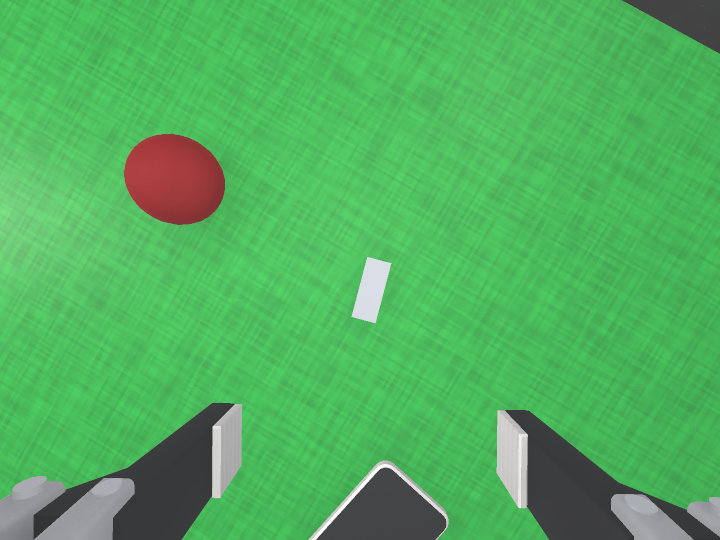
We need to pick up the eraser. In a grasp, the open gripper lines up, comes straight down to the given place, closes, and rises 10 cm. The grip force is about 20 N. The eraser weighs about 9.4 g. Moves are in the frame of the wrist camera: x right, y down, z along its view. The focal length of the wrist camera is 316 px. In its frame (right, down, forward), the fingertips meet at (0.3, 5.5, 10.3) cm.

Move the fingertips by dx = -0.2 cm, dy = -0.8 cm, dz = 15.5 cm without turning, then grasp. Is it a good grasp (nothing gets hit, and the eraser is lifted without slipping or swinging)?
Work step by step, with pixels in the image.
Open fingertips: (310, 326) and (411, 328)
Their height above the table: 1.5 cm
Way in: clear.
Between the pads: nothing. They close 0.3 cm short of it.
Answer: No
